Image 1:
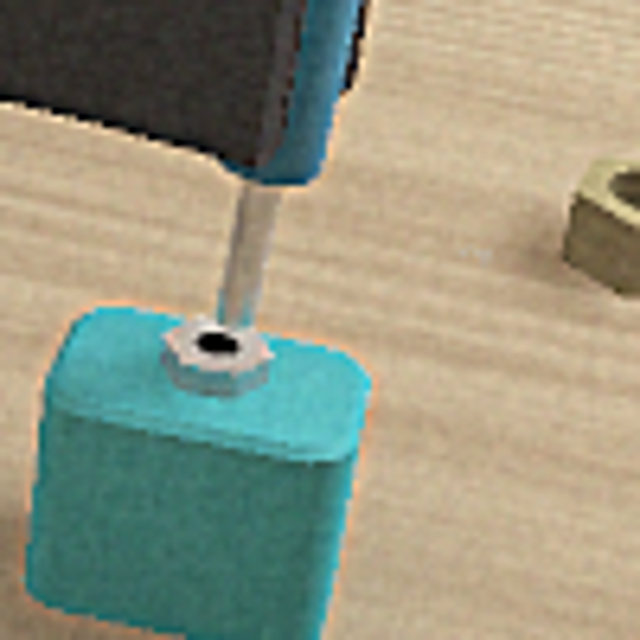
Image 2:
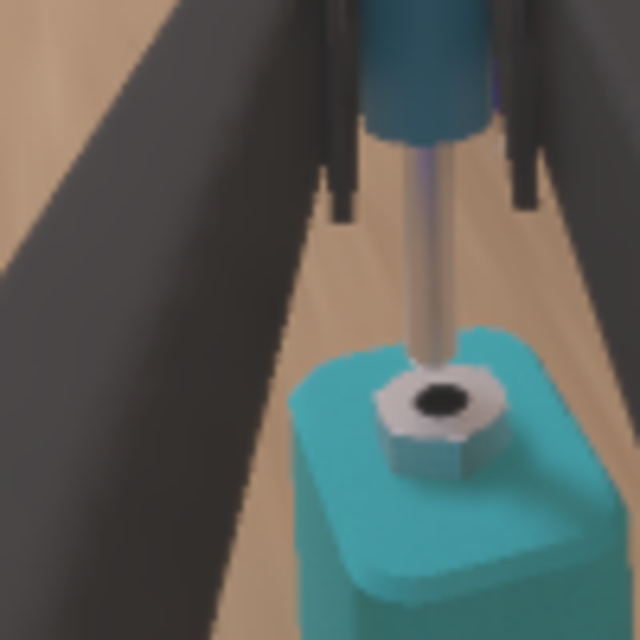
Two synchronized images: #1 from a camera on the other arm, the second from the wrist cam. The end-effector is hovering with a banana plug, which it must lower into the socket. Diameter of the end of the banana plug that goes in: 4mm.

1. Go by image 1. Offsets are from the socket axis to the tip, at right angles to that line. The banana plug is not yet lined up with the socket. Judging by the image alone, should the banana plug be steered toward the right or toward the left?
Toward the left

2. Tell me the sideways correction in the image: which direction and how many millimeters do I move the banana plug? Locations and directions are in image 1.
Left, 1 mm

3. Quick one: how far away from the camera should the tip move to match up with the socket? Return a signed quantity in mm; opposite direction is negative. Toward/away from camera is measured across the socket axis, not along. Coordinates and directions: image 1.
0
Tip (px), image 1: (233, 322)
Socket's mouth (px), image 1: (217, 344)
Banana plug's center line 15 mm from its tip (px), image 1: (262, 186)
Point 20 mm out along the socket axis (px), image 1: (244, 157)
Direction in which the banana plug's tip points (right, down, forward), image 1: [-0.17, 0.83, 0.53]
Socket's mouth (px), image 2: (441, 400)
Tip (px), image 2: (431, 359)
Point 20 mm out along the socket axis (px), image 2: (430, 139)
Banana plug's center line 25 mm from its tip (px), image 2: (425, 27)
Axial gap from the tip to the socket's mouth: 3 mm
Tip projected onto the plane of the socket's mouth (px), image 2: (432, 393)
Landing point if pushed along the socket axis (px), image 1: (230, 345)
